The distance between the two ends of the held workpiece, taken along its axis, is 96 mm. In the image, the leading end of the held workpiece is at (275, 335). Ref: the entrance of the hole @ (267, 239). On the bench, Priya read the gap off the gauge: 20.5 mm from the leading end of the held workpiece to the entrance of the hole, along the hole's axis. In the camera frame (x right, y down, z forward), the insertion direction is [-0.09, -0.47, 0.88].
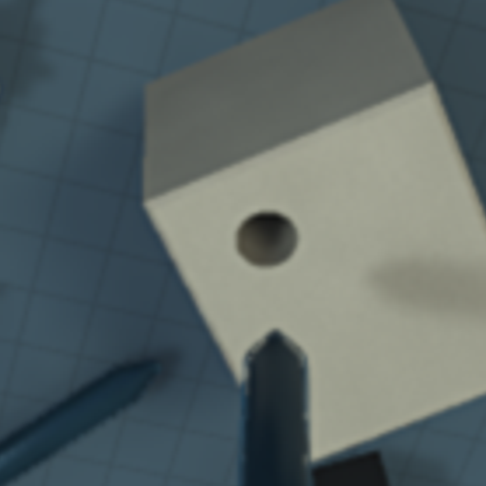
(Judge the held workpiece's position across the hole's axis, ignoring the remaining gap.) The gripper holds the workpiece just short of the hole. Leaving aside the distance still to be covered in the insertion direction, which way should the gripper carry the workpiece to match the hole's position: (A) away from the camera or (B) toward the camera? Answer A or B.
B
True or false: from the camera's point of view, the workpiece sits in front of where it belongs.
False
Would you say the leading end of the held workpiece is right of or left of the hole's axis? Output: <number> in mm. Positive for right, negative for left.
-1
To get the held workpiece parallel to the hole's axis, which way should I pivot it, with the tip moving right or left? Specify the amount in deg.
left, 4°
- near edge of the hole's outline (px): (262, 211)
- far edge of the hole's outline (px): (271, 267)
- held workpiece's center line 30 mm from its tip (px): (274, 466)
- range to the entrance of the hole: 20.5 cm
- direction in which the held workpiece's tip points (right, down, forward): [-0.02, -0.46, 0.89]
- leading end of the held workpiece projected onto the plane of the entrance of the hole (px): (265, 264)
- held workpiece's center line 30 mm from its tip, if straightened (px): (294, 467)
